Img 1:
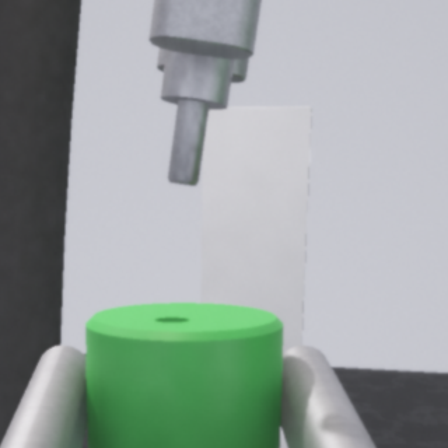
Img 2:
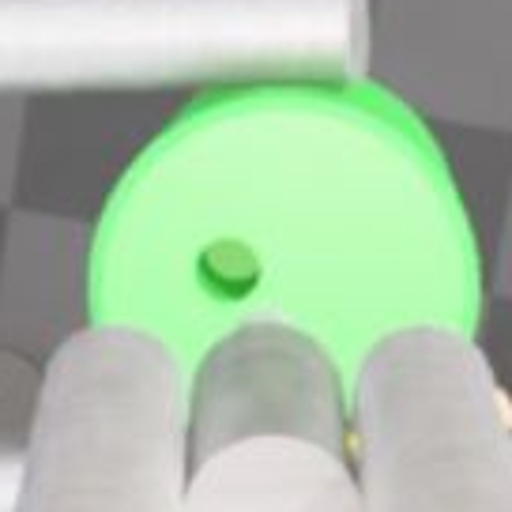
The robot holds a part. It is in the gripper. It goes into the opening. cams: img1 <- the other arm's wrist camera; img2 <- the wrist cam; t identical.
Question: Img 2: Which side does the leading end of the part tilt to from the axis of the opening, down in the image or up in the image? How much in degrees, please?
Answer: 8° up
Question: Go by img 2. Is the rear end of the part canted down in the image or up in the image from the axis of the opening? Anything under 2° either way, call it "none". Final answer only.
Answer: Down
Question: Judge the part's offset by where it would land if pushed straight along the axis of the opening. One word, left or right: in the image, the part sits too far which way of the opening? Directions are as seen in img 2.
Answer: right
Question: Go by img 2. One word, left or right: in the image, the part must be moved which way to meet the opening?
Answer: left
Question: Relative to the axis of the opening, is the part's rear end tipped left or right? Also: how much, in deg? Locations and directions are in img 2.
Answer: 3° right
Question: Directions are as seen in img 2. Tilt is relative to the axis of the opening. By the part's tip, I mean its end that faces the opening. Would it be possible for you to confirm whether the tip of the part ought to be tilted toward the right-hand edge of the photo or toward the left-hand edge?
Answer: It ought to be tilted toward the right-hand edge.
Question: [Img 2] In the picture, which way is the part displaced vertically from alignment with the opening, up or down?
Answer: Down
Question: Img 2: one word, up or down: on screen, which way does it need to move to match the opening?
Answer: up
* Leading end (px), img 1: [182, 184]
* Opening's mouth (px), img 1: [172, 319]
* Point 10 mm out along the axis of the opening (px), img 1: [172, 259]
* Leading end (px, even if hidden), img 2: [264, 336]
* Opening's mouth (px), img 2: [227, 270]
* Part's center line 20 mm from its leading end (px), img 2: [268, 432]
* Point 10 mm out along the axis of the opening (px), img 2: [221, 289]
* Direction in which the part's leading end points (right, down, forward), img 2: [-0.02, -0.31, 0.95]
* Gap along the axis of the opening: 22 mm
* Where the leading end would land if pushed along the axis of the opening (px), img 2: [275, 288]
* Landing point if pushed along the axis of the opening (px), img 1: [182, 316]
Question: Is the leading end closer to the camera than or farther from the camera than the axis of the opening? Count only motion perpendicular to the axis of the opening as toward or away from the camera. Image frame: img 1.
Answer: Farther
